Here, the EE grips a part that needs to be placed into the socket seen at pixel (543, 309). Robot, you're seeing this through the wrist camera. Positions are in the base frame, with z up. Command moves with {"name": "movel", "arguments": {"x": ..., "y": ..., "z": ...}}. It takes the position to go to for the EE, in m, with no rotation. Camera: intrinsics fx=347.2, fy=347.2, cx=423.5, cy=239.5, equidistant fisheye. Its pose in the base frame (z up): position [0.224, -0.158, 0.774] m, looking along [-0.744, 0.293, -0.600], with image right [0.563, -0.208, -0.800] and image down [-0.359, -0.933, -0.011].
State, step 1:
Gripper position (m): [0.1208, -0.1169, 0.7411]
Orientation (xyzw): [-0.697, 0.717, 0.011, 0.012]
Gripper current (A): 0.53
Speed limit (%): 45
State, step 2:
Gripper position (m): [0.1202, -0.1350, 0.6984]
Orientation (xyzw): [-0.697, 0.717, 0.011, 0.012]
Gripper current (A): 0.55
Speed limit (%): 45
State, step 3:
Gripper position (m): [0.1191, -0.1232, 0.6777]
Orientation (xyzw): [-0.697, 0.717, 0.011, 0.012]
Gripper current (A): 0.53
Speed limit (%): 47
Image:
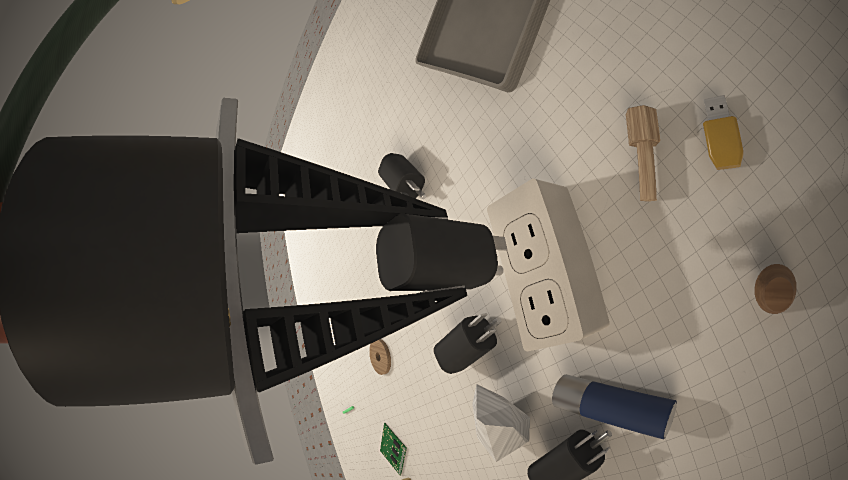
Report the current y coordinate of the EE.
-0.1232 m
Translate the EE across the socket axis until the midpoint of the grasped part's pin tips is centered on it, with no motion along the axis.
{"name": "movel", "arguments": {"x": 0.1175, "y": -0.1517, "z": 0.6777}}
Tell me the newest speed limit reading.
47%
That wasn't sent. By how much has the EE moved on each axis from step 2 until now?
[-0.0011, 0.0118, -0.0207]
